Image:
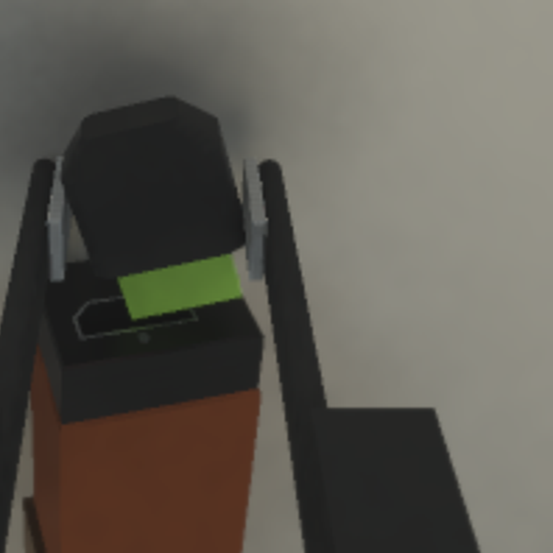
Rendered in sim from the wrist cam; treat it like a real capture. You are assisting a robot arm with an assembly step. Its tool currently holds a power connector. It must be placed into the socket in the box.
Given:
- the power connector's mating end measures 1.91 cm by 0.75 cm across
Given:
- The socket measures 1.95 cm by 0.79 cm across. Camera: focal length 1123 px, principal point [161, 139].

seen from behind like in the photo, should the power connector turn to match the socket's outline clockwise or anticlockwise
anticlockwise
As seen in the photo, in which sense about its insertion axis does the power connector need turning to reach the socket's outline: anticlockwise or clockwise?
anticlockwise
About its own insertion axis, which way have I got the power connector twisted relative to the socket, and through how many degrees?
Clockwise, through 16 degrees.
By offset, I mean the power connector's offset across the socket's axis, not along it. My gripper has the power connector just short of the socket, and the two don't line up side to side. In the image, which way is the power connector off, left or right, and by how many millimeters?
Right, 9.0 mm
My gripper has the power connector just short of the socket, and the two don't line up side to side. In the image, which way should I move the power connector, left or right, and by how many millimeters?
Left, 9.0 mm
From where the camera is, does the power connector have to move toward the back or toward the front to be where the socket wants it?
front
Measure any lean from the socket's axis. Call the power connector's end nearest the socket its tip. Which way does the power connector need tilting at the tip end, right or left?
Left
